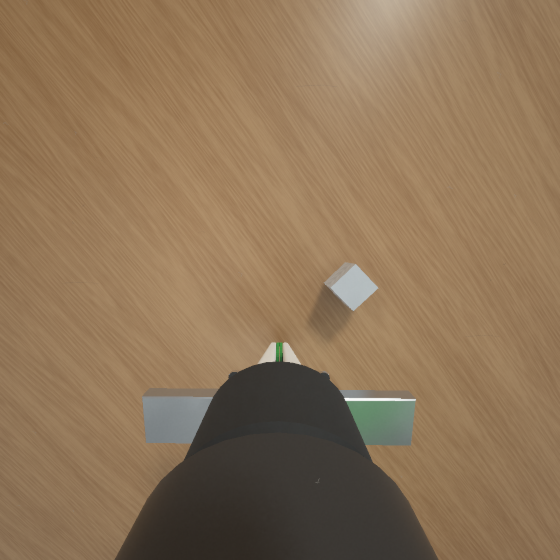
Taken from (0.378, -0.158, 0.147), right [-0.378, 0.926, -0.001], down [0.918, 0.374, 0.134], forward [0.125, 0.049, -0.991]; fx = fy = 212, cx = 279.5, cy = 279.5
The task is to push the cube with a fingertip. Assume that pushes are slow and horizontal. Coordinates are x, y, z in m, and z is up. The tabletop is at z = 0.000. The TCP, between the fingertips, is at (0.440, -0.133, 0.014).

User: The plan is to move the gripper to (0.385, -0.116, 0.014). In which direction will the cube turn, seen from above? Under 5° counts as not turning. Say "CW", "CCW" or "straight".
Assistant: CW
